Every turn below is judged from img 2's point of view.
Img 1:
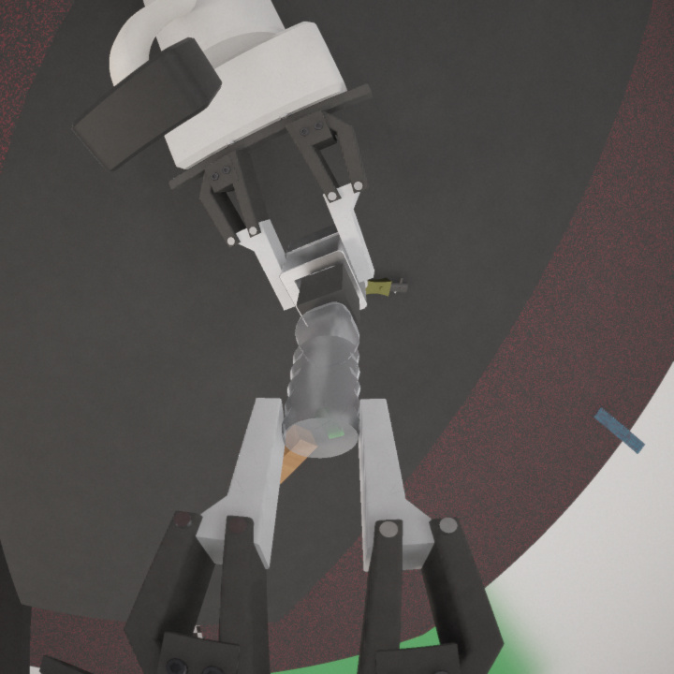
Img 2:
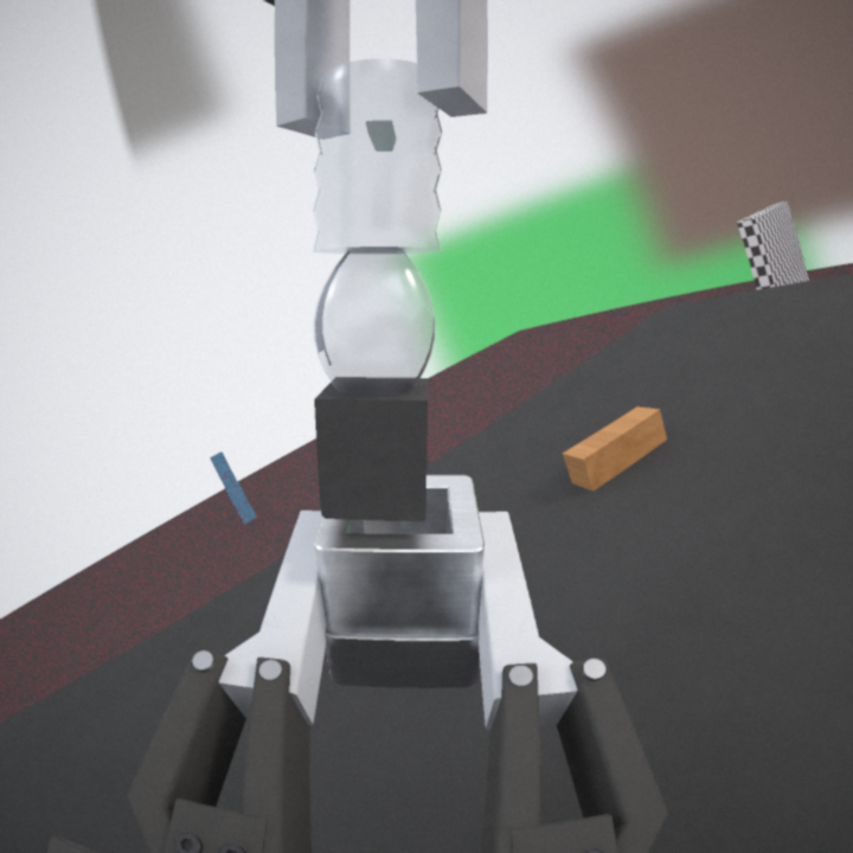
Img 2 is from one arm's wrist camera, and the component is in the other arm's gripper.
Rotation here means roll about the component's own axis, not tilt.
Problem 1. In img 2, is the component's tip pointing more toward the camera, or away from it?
Away
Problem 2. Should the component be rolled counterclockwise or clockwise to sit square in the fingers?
Clockwise
